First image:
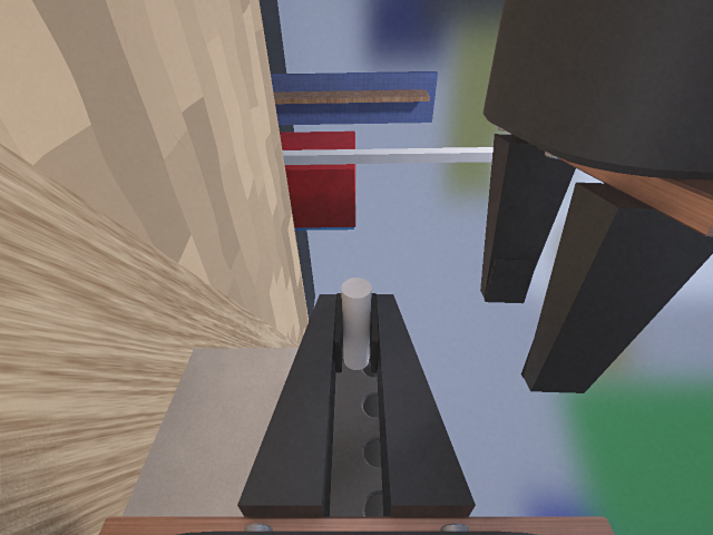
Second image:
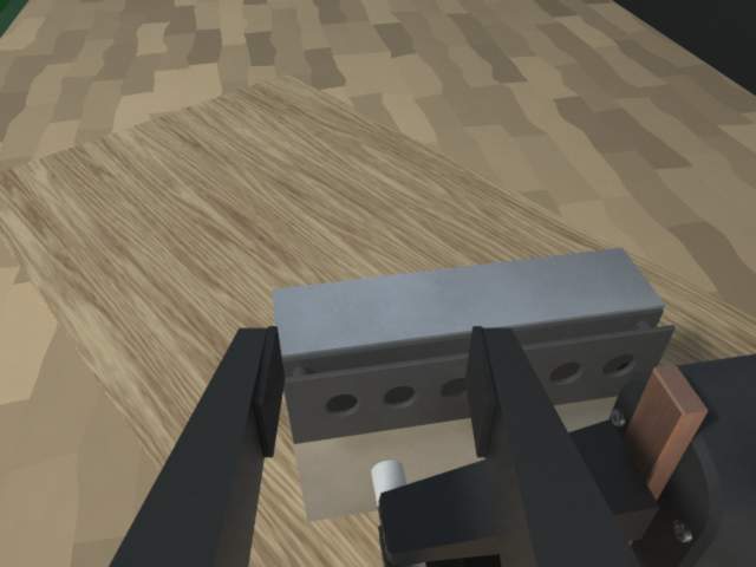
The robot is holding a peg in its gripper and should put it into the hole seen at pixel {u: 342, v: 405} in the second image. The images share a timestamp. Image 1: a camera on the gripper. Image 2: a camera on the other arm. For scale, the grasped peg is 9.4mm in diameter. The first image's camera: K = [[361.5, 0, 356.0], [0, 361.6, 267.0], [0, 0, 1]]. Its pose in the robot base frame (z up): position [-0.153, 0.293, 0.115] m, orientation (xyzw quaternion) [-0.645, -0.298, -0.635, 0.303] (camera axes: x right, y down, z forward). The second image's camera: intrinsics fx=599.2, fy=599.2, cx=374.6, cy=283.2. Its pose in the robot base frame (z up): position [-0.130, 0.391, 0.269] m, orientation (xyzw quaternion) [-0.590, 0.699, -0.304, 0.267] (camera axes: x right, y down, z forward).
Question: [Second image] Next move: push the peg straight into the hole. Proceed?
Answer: Not yet. Move the peg 9.8 mm to the left and 7.8 mm nearer to the camera. Then push it straight in.
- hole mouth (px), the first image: [373, 366]
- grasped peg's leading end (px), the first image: [356, 359]
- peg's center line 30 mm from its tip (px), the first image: [356, 302]
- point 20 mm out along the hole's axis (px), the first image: [374, 336]
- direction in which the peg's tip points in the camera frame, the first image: [0.00, 0.77, 0.64]
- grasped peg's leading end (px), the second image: [387, 469]
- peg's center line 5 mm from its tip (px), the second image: [390, 485]
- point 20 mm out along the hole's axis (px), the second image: [351, 464]
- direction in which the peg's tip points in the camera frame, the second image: [-0.16, -0.65, 0.74]
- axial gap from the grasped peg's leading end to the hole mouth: 19.2 mm
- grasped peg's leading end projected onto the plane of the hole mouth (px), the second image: [376, 414]
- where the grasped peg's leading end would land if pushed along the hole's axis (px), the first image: [357, 387]
